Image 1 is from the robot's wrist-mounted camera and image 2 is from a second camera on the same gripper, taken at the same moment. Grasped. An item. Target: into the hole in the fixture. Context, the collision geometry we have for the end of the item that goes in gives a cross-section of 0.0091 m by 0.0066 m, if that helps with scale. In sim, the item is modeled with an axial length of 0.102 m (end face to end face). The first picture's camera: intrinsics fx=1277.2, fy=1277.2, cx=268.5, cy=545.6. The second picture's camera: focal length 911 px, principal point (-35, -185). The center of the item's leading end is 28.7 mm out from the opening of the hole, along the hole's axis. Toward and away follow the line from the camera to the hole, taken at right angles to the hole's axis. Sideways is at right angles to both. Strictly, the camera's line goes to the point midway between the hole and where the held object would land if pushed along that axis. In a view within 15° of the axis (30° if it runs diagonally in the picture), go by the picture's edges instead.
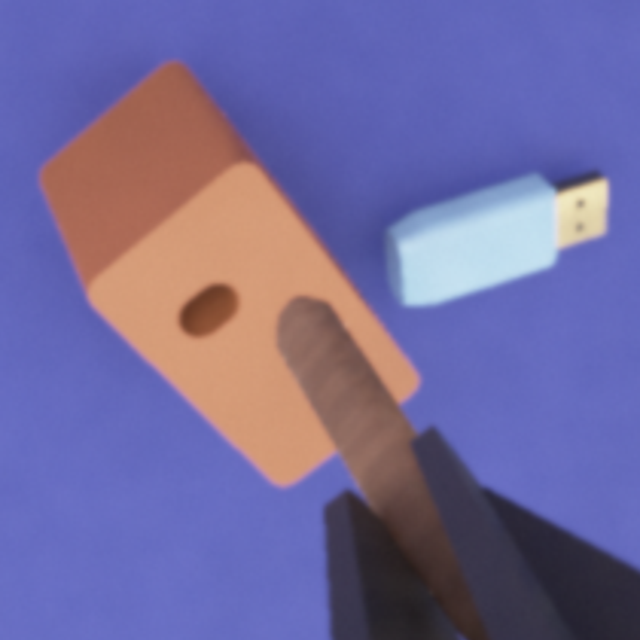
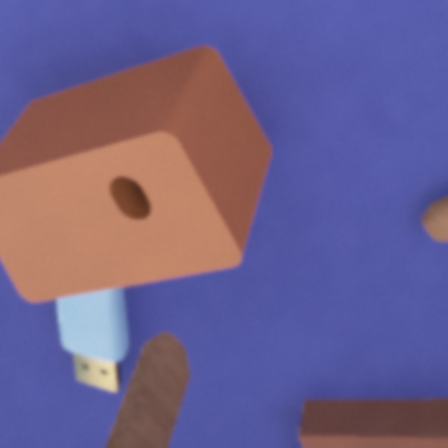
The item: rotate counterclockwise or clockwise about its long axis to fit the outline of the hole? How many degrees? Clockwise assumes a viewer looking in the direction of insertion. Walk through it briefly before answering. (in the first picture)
Across its leading end, its midline runs from (282, 328) to (307, 296)
Matched to the hole, that would run from (278, 325) to (311, 299)
So it's rolled about 16° counterclockwise
So: 16 degrees clockwise
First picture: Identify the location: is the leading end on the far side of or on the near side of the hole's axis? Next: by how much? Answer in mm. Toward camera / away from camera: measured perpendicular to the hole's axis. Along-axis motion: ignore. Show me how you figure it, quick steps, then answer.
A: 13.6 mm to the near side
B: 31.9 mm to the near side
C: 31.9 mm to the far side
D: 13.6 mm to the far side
The first picture: leading end at (295, 312), hole at (209, 310)
The second picture: leading end at (171, 345), hole at (130, 198)
Let g be the gap along the axis, d the offset away from the first picture's camera, and s the offset to the right in the first picture
s ≈ 10.3 mm
In the first picture it looks 5.5 mm out along the axis: 0.59 g + 0.81 d - 0.04 s = 5.5
In the second picture it looks 17.0 mm across the axis (right is positive): -0.74 d + 0.67 s = 17.0
Solving: g = 28.8 mm, d = -13.6 mm
So: A
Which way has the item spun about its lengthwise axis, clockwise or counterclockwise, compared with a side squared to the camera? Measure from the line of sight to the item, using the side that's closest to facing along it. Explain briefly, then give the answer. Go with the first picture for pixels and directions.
Across its leading end, its midline runs from (282, 328) to (307, 296)
Square to the camera, that would run from (277, 324) to (312, 301)
So it's rolled about 22° counterclockwise
So: Counterclockwise
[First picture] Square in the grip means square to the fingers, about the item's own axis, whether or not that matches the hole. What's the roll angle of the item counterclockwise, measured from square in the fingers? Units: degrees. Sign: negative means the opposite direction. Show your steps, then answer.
Across its leading end, its midline runs from (282, 328) to (307, 296)
Square in the fingers, that would run from (278, 325) to (311, 299)
So it's rolled about 16° counterclockwise
So: 16
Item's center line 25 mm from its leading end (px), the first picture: (366, 425)
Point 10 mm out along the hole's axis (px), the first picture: (228, 346)
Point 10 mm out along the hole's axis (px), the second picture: (115, 228)
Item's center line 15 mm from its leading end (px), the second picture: (148, 414)
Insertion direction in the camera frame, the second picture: [0.45, -0.25, 0.85]
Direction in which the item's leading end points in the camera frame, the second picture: [0.45, -0.25, 0.85]
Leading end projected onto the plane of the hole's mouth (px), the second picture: (208, 239)
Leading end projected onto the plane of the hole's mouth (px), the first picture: (229, 208)
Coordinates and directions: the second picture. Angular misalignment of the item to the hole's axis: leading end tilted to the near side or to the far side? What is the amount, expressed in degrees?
0 degrees
